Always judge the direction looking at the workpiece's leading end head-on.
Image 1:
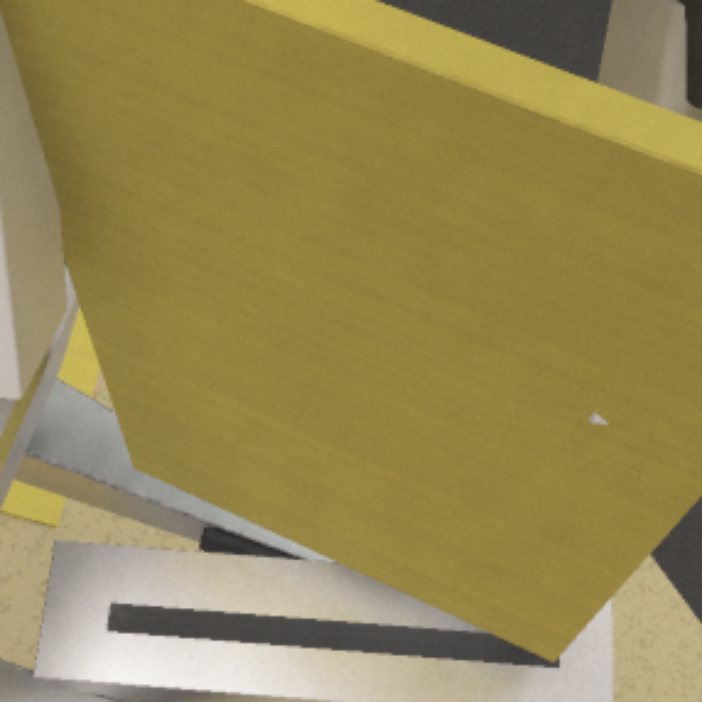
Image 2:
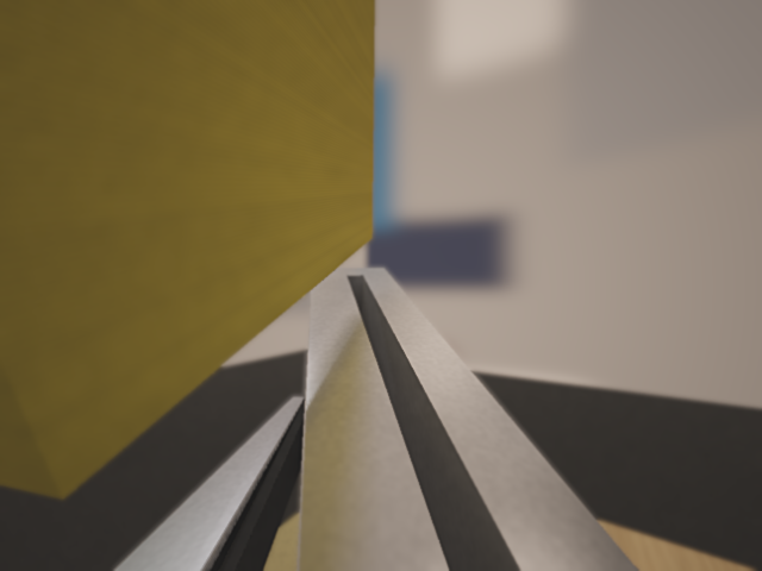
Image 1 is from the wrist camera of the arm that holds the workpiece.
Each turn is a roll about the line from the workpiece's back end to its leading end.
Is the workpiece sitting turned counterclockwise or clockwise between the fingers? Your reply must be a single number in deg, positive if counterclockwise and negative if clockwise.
24
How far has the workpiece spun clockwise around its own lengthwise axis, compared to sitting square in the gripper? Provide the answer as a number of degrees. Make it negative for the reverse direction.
-24
